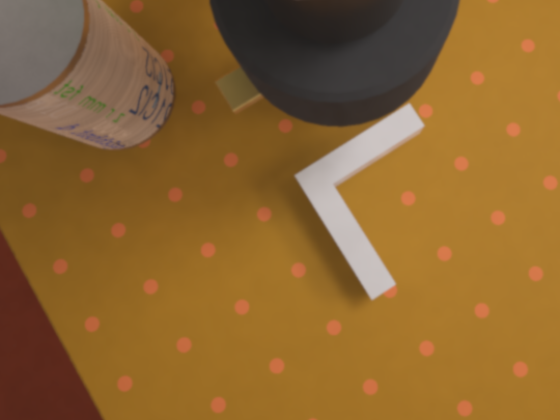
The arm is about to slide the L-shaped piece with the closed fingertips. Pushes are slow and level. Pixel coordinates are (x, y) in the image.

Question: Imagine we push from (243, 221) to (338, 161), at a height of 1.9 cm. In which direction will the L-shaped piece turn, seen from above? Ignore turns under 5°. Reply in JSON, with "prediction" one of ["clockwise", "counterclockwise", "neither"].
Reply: {"prediction": "clockwise"}
